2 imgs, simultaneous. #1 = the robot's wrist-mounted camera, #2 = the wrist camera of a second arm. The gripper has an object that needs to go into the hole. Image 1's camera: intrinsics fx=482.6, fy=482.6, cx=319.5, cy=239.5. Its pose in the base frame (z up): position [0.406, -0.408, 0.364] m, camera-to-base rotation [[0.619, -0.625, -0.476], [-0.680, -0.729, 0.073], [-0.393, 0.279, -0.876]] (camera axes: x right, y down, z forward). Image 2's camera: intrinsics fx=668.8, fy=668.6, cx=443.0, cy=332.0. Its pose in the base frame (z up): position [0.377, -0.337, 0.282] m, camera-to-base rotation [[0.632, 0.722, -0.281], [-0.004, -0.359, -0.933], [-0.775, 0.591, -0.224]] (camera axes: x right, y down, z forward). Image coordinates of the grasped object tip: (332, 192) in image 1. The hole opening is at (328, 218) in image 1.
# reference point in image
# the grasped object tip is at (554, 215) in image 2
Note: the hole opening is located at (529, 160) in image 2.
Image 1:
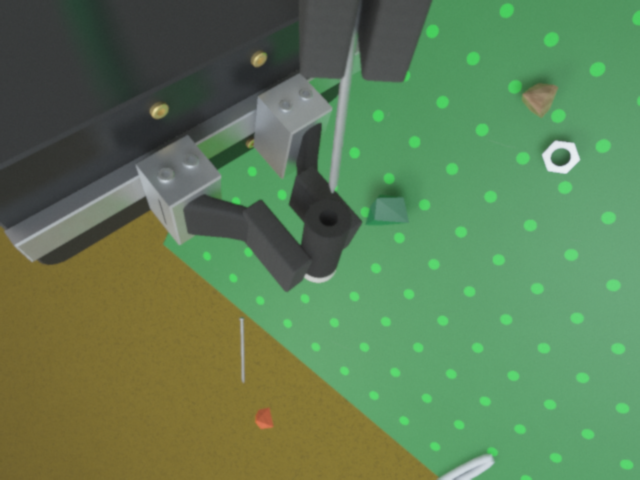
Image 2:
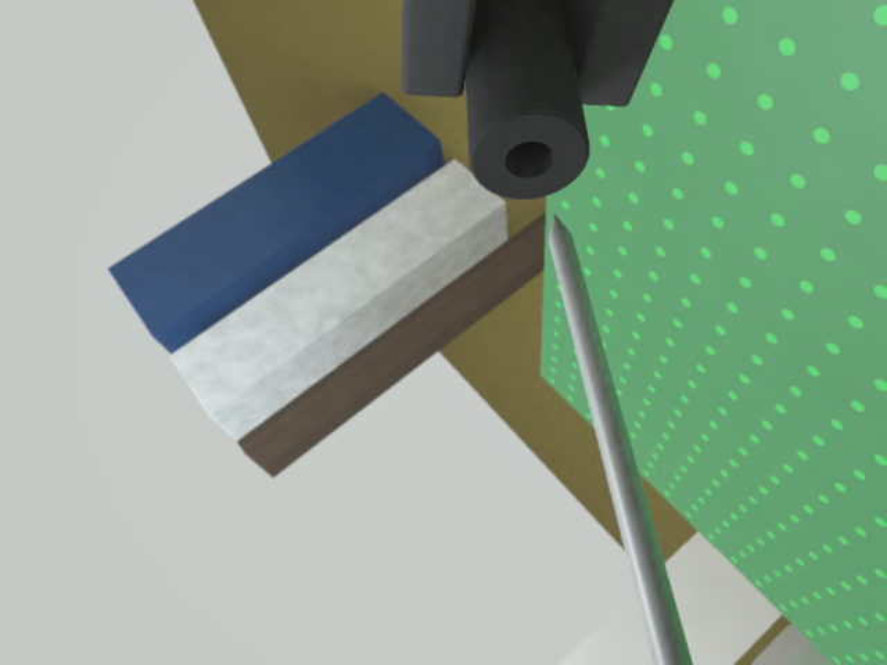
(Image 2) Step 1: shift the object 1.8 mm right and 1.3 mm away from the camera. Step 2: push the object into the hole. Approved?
No. That move goes the wrong way. Swing the object's back end 5° left and 6° away from the camera, pivoting on its tip. Move the object 1.8 mm left and 1.3 mm away from the camera. Then guide it straight in.
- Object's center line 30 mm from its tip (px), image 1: (344, 95)
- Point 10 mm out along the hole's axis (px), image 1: (333, 198)
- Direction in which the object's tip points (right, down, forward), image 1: [-0.06, 0.56, 0.82]
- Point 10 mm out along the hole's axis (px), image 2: (537, 233)
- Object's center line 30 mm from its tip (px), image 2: (633, 513)
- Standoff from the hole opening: 9.1 mm
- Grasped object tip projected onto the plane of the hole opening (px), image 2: (545, 148)
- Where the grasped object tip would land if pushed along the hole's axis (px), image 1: (328, 211)
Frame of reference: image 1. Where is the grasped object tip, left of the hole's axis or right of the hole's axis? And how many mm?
Left, 0.6 mm
